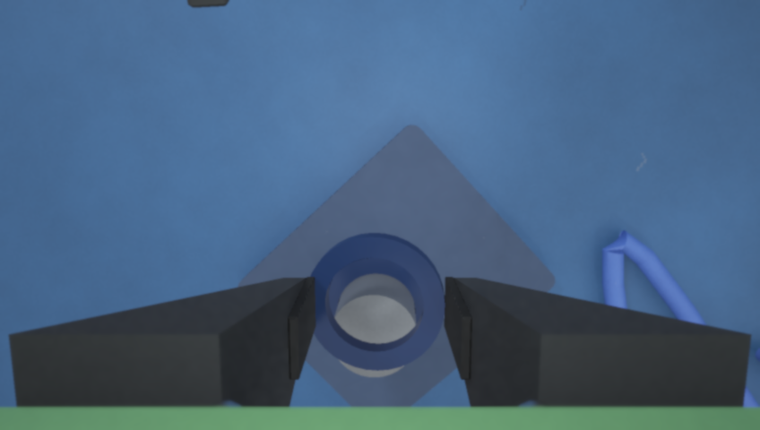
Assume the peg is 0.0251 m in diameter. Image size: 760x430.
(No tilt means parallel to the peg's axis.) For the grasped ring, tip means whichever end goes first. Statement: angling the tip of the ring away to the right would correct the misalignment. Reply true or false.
false

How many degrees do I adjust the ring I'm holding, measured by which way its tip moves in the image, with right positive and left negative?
-4°

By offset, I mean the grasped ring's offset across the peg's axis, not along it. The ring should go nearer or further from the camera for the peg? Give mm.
Further, 15 mm.

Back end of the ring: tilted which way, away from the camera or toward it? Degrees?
Away from the camera, 2°

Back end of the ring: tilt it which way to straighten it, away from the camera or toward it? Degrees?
Toward the camera, 2°

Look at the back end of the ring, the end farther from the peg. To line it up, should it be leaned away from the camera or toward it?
Toward it
